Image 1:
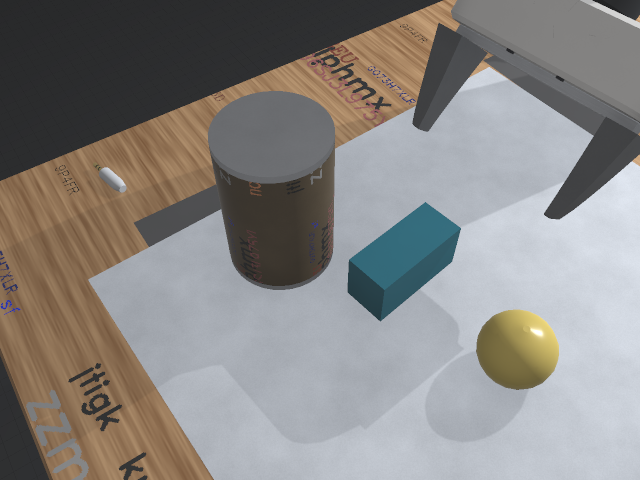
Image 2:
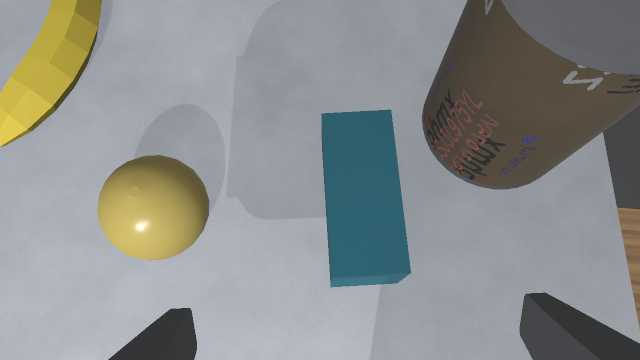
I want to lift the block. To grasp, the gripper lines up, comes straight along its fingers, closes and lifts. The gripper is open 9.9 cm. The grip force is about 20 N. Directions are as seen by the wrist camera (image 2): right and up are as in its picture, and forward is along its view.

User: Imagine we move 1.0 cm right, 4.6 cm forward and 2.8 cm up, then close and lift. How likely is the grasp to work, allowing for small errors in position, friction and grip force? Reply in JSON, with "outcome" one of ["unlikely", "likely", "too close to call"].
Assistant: {"outcome": "too close to call"}

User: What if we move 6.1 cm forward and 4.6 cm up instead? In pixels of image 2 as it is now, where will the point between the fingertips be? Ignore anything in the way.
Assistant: [346, 171]

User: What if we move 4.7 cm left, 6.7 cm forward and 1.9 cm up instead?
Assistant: [241, 232]
